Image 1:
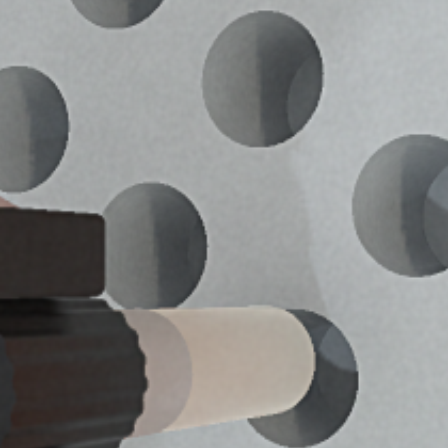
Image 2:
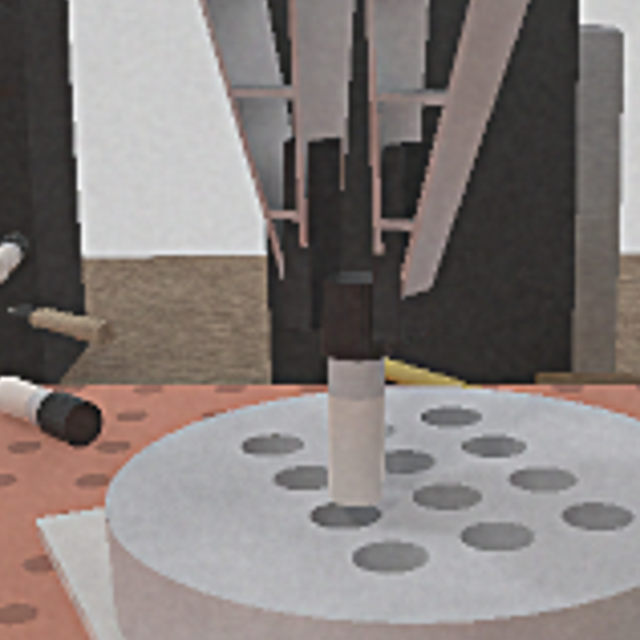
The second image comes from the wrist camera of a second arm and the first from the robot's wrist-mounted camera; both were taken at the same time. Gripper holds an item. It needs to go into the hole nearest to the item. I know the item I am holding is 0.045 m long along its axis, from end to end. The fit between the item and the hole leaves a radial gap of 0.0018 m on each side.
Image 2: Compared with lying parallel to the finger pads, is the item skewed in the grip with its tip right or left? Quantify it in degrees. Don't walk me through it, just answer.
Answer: 0.0 deg
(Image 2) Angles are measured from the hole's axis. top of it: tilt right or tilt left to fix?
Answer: left
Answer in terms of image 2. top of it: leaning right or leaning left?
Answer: right
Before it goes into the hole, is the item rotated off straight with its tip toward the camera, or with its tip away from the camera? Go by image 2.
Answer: It's rotated with its tip toward the camera.
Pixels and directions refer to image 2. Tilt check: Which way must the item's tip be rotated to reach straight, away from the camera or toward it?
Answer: The tip must be rotated 3.2° away from the camera.
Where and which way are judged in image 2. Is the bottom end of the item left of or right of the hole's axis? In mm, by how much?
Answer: right, 2.1 mm
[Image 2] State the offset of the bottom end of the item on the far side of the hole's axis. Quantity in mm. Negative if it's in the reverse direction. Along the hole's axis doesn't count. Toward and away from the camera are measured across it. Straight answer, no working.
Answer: -0.6
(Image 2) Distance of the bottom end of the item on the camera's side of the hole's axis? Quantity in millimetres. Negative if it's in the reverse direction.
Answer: +0.6
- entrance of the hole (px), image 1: (295, 378)
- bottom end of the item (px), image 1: (272, 359)
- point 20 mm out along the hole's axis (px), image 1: (192, 391)
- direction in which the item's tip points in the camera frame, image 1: [0.40, 0.01, 0.92]
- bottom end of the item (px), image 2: (355, 498)
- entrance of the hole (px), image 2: (345, 514)
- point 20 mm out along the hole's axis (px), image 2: (343, 420)
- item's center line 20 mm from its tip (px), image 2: (356, 401)
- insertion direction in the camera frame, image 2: [0.01, 0.94, 0.34]
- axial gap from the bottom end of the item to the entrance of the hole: 3.7 mm
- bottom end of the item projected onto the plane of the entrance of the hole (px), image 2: (356, 515)
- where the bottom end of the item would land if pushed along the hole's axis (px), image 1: (289, 358)
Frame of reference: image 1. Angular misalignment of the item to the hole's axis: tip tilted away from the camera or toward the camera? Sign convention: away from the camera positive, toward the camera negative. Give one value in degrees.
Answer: -3.6
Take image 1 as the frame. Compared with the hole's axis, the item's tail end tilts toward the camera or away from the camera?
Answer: away
